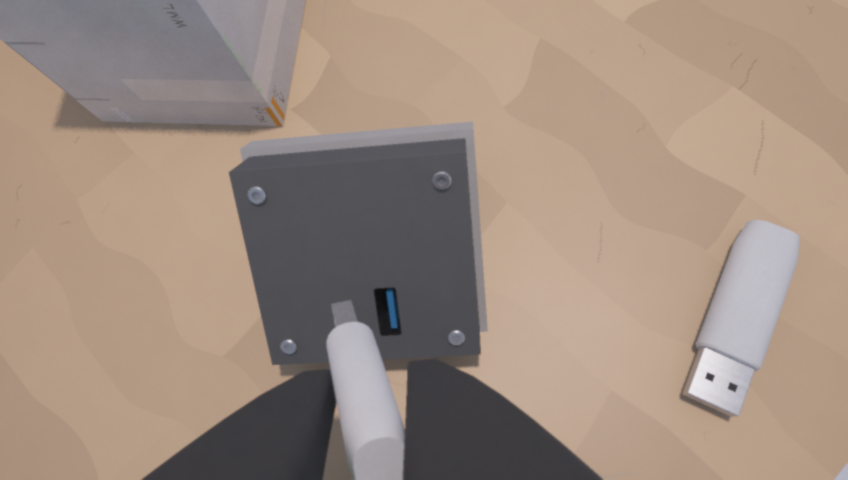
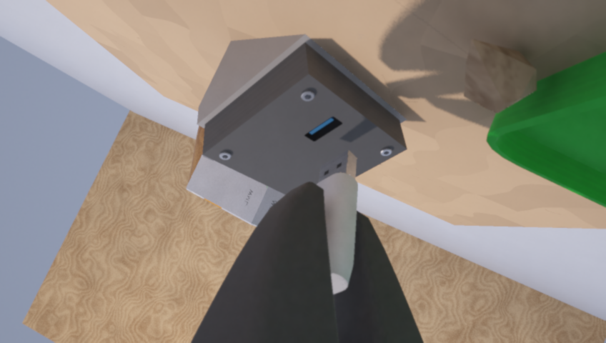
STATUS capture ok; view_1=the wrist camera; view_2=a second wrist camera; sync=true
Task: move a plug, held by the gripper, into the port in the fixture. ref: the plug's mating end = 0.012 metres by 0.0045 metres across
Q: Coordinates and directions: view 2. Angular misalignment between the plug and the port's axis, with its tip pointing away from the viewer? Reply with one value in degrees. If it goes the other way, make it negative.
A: 14
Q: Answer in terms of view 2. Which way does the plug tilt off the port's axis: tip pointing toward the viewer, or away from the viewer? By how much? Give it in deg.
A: away, 14°
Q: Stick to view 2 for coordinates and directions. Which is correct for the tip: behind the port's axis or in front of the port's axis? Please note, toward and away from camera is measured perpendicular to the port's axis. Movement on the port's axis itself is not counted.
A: behind
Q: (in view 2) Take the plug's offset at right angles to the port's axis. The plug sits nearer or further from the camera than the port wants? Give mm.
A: Further, 8 mm.
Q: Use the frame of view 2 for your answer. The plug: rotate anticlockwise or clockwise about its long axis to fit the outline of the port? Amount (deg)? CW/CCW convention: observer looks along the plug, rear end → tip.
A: 0°
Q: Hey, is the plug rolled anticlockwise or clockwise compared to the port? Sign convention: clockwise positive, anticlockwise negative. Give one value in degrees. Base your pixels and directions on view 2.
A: 0
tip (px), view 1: [345, 325]
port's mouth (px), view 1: [387, 312]
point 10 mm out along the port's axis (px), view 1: [382, 334]
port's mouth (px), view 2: [323, 129]
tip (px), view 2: [338, 161]
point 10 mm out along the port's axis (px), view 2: [326, 153]
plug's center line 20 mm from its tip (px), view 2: [333, 205]
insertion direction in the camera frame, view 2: [-0.07, -0.82, 0.57]
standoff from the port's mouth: 8 mm
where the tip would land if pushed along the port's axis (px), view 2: [335, 142]
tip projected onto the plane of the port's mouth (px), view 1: [351, 307]
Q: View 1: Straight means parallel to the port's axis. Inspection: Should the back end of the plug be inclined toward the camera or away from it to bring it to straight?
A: The back end should be inclined 7° away from the camera.
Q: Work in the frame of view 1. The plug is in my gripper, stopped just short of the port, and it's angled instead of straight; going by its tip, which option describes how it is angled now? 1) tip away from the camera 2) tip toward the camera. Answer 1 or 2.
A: 1
